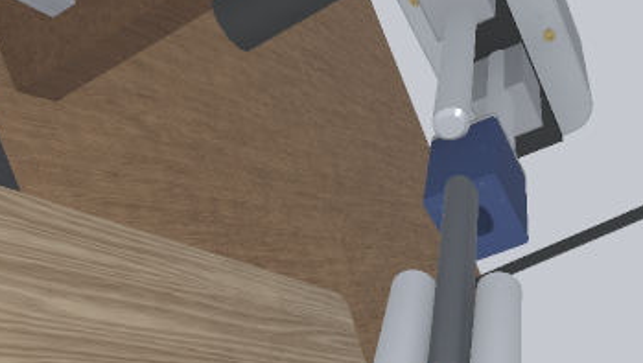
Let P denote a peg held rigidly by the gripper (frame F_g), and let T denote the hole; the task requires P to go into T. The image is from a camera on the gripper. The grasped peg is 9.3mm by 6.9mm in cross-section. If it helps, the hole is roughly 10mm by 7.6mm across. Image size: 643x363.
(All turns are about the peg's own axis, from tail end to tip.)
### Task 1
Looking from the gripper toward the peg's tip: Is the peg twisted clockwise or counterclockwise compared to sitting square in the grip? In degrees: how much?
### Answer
24° counterclockwise
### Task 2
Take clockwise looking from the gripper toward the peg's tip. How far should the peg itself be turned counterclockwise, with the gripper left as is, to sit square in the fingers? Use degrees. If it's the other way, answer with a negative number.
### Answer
-24
